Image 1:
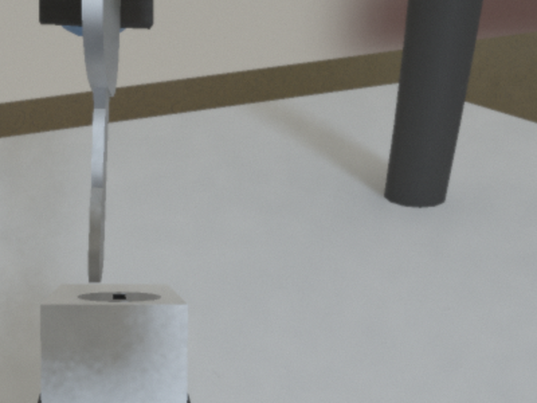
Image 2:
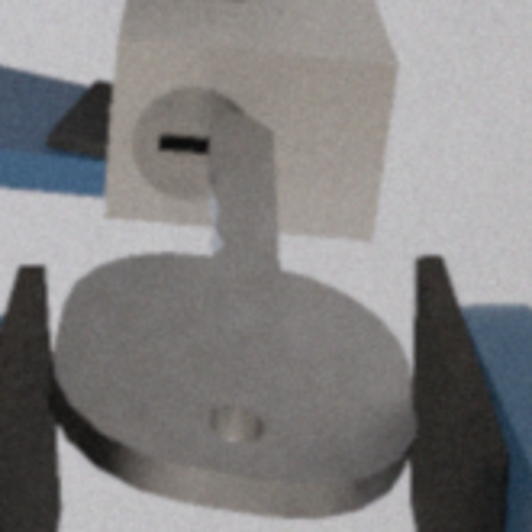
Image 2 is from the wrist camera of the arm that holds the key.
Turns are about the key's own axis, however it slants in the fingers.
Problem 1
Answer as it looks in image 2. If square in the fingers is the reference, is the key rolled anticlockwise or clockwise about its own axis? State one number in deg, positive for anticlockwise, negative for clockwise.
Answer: -12.0

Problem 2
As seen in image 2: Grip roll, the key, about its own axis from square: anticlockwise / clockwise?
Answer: clockwise

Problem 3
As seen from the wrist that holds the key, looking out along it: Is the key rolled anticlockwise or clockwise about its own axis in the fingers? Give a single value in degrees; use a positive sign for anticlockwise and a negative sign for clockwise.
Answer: -12.0
